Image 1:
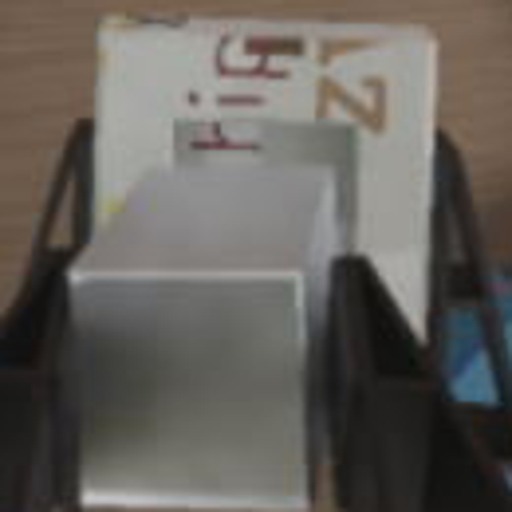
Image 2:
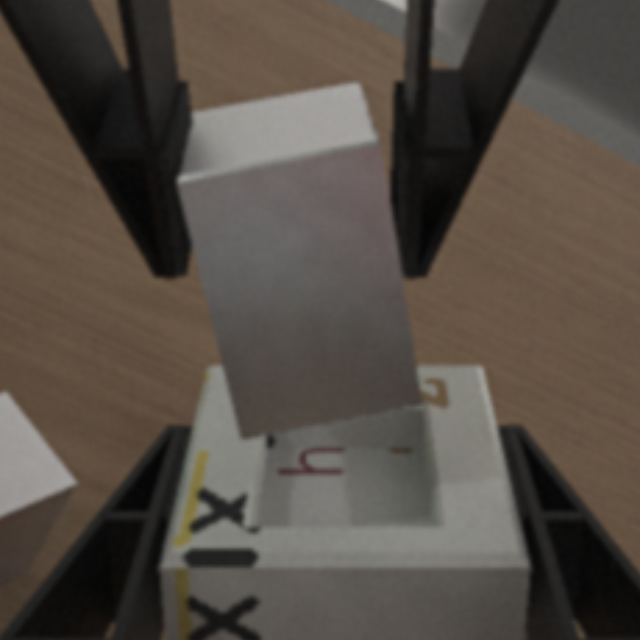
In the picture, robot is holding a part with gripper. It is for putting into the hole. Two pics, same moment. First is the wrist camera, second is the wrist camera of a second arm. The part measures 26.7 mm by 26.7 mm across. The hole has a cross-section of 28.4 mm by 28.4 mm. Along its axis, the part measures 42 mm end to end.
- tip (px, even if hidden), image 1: (244, 258)
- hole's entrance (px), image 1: (261, 214)
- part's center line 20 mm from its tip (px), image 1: (221, 314)
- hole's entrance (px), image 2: (344, 459)
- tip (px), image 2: (326, 371)
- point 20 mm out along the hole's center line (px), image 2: (344, 354)
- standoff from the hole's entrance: 1.74 cm
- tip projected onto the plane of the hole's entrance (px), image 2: (327, 462)
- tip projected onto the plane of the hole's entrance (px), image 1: (243, 218)
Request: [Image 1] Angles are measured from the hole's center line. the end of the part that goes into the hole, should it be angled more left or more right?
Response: left
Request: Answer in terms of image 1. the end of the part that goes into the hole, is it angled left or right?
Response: right
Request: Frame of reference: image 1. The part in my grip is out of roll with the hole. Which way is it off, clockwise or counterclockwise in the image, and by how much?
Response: Counterclockwise, by 5°.
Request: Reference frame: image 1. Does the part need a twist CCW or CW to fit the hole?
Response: It needs a 5° twist CW.
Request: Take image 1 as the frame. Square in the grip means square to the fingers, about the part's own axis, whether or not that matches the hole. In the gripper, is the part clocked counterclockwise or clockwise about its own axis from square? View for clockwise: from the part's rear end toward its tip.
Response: counterclockwise
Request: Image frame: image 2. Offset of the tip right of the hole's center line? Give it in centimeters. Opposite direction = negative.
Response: -0.28
